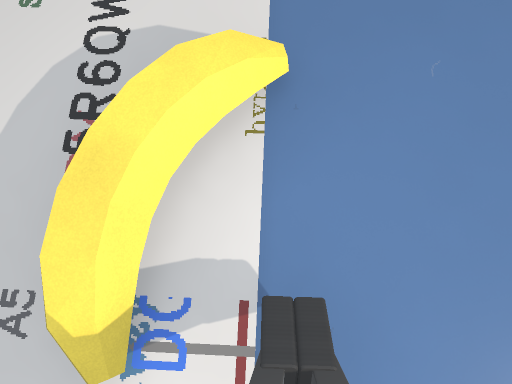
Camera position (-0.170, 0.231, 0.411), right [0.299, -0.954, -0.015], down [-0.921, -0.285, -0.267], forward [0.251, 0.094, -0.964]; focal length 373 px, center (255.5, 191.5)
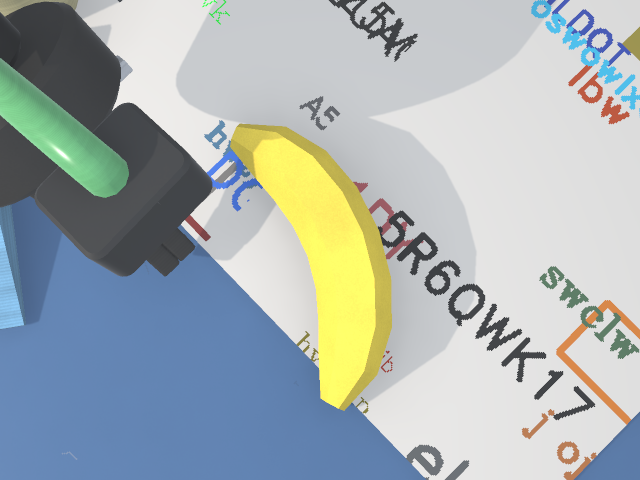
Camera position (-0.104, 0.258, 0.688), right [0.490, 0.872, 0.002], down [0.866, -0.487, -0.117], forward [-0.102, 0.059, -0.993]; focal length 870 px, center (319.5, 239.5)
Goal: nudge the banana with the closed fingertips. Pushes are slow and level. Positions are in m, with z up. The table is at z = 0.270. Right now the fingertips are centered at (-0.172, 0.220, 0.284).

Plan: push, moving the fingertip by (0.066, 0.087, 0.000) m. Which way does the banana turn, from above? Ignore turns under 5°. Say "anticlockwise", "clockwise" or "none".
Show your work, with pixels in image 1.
The push goes from (292, 311) to (124, 71).
In image 1, it goes mostly up.
The center of mass is at (145, 166).
The push's line passes right of the center of mass.
Pushing up, right of the center of mass, turns it counterclockwise.
Answer: anticlockwise

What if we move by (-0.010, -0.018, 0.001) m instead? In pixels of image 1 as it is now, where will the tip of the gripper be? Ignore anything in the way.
(339, 362)
